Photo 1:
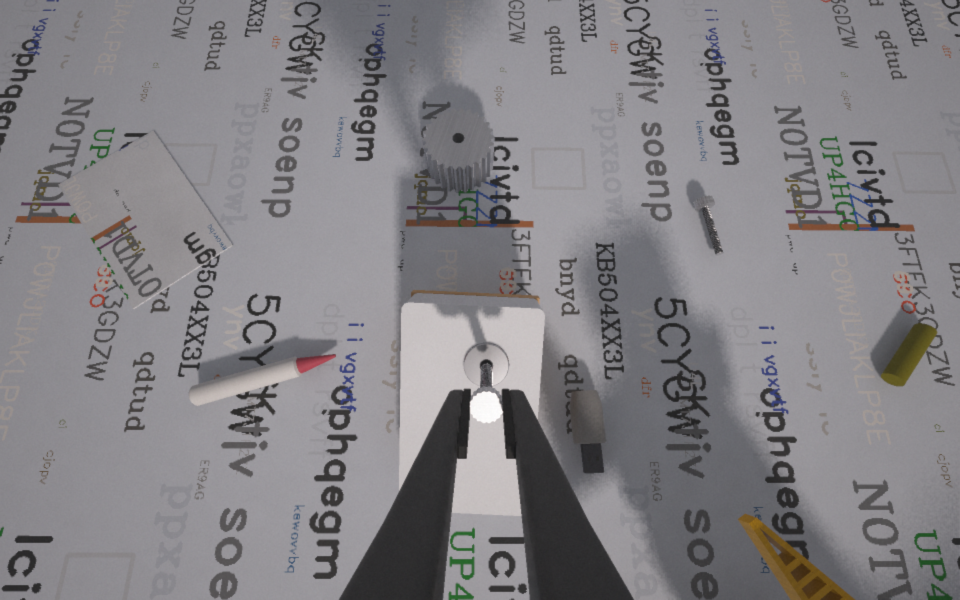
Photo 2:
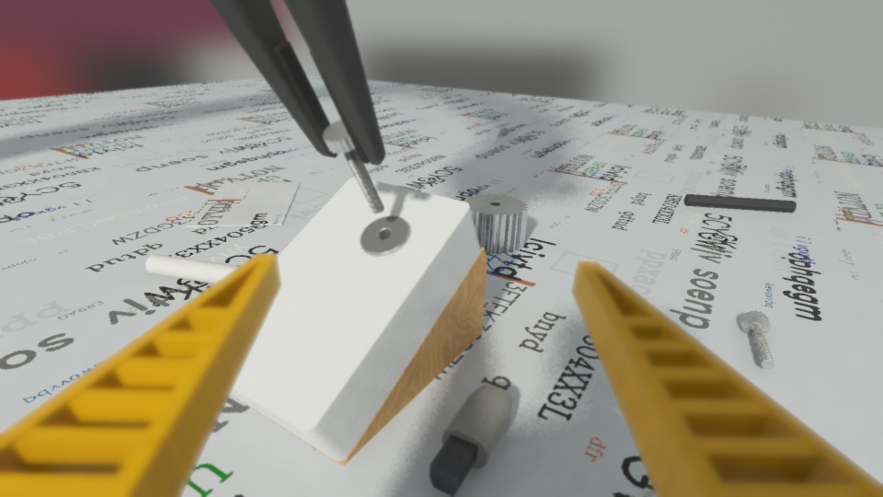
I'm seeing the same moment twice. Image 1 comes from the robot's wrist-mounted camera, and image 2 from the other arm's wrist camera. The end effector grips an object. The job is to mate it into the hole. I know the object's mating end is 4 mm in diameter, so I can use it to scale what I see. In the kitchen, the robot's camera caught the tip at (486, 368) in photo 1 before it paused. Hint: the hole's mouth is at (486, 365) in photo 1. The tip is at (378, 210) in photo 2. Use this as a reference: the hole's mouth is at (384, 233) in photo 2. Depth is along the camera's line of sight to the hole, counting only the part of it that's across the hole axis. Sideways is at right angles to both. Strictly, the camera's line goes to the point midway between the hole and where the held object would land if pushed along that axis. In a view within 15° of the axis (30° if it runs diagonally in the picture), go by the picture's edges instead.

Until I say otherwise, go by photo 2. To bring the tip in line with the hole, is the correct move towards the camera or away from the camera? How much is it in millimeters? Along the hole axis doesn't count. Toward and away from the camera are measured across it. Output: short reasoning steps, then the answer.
Photo 2: tip at (378, 210), hole at (384, 233)
Photo 1: tip at (486, 368), hole at (486, 365)
Let g be the gap along the axis, d the offset away from photo 2's camera, and s the offset to the right in photo 2
s ≈ 1.5 mm
In photo 2 it looks 7.3 mm out along the axis: 0.75 g + 0.66 d = 7.3
In photo 1 it looks 1.0 mm out along the axis: 0.31 g - 0.6 d - 0.74 s = 1.0
Solving: g = 8.8 mm, d = 1.0 mm
So: Towards, 1.0 mm
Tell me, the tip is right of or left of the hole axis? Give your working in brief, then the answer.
Tip at (378, 210), hole at (384, 233)
Gap along the axis ≈ 8.8 mm
Pushed straight in, it lands at (387, 229)
Its miss has a component of 4.6 px right
Scale that way ≈ 3.15 px/mm
Offset = 4.6 / 3.15 = 1.5 mm
So: Right
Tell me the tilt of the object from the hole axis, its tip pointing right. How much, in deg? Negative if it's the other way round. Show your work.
Tip at (378, 210)
30 mm back along its center line: (340, 130)
If it were straight, that would be at (342, 127)
The difference has a component of 2.9 px left
At about 3.84 px/mm, that's 2.9 / 3.84 = 0.8 mm
Its back end leans asin(0.8 / 30) = 2° that way, so its tip points right
So: 2
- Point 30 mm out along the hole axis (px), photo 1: (485, 397)
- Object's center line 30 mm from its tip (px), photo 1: (486, 407)
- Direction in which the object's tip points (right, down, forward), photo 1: [0.00, -0.22, 0.98]
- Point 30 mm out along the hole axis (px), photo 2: (349, 158)
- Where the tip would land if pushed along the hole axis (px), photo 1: (486, 360)
